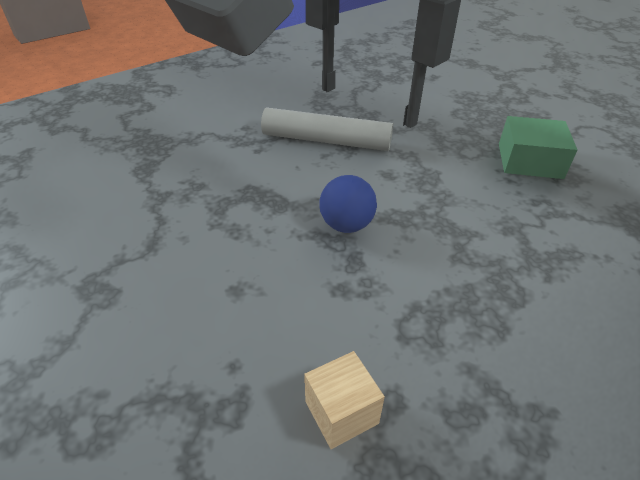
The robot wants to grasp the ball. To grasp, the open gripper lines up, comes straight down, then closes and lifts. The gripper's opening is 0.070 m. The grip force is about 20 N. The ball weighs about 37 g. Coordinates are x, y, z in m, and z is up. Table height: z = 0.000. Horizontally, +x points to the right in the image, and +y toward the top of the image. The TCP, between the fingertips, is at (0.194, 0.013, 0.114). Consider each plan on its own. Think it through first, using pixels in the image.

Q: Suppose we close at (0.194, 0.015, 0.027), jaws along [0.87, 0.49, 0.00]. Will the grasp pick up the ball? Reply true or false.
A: Open fingertips: (323, 213) and (392, 188)
Their height above the table: 0.027 m
Way in: clear.
The fingers overlap it by 0.022 m from their tips.
Width at the pads: 0.048 m
Once gripped, the pads press on it about 10° from head-on.
Weight: about 37 g
Center of mass: (348, 204), 0.003 m horizontally from the middle of where it's gripped
The pads can hold that.
Answer: true

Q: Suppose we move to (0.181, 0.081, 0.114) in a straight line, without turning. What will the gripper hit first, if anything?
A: Path of the gripper's tip: (366, 106) to (345, 66)
Height above the table: 0.114 m to 0.114 m
Nothing is in the way.
Answer: Nothing
